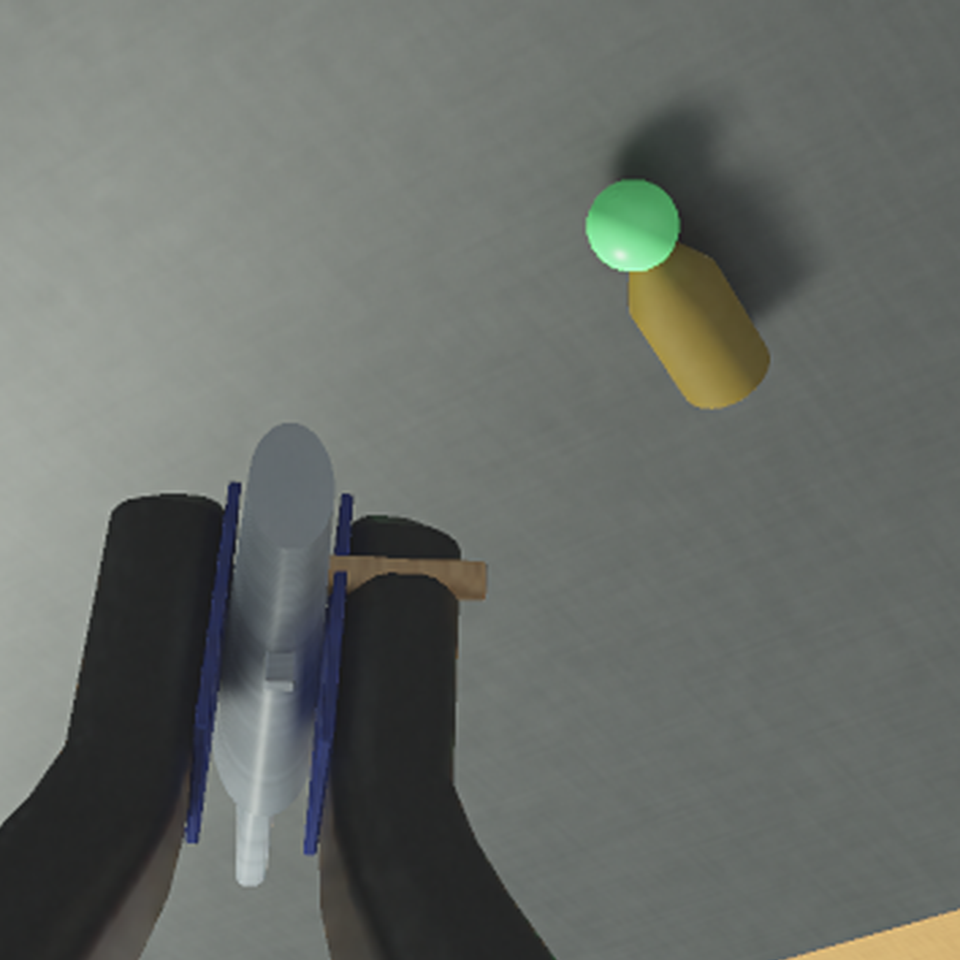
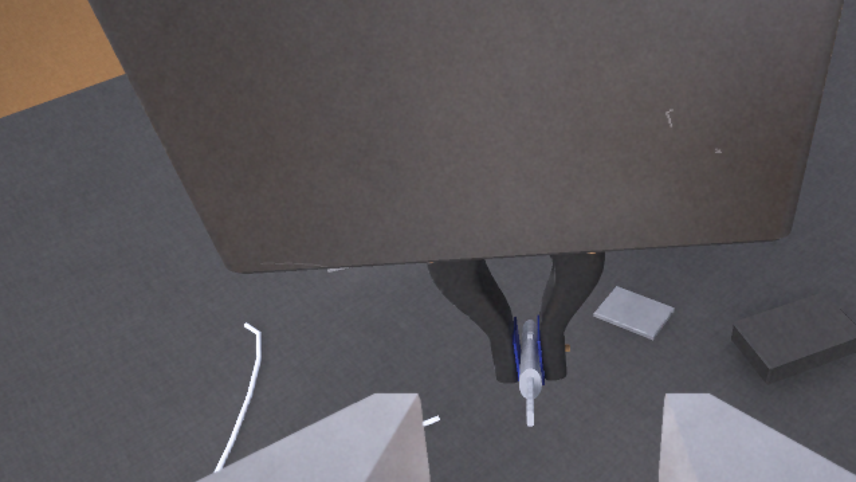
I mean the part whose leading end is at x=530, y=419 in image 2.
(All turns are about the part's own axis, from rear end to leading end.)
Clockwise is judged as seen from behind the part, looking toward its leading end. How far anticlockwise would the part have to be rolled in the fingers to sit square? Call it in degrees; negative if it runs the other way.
-5
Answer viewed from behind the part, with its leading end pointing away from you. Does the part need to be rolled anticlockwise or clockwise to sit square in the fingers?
Clockwise
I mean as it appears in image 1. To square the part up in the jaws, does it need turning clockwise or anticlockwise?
Clockwise
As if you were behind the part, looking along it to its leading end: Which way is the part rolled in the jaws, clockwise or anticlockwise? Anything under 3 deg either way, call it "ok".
Anticlockwise
